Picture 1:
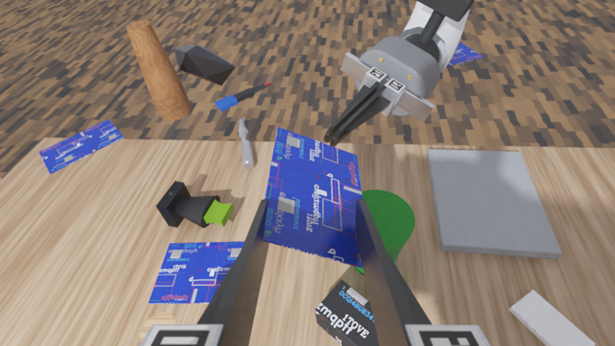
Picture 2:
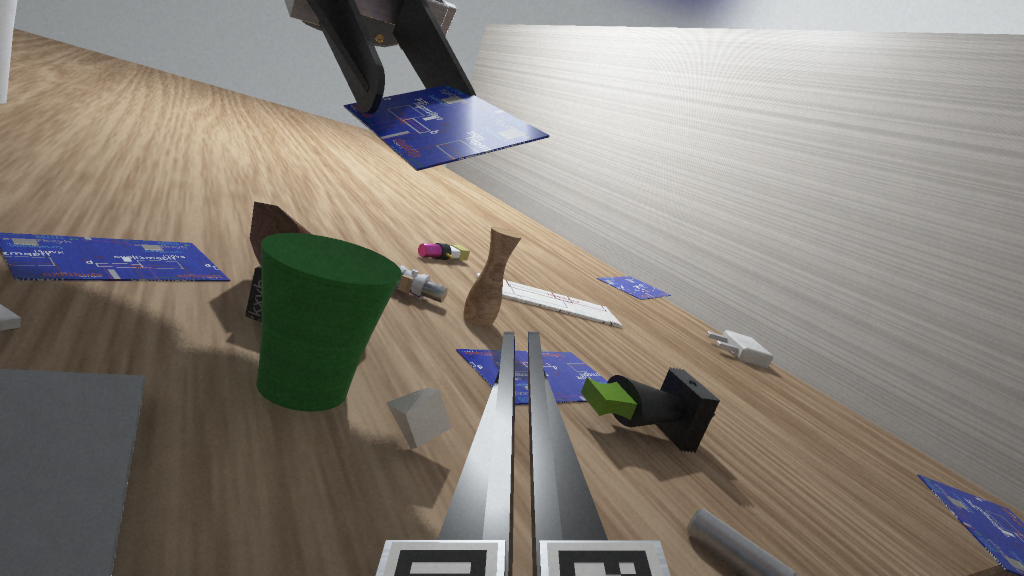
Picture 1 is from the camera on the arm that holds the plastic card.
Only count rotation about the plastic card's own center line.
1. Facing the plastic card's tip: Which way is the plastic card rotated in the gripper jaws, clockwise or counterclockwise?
Counterclockwise
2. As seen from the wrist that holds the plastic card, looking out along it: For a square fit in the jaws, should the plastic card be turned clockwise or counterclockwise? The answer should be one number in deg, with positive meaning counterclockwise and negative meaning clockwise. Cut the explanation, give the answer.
23
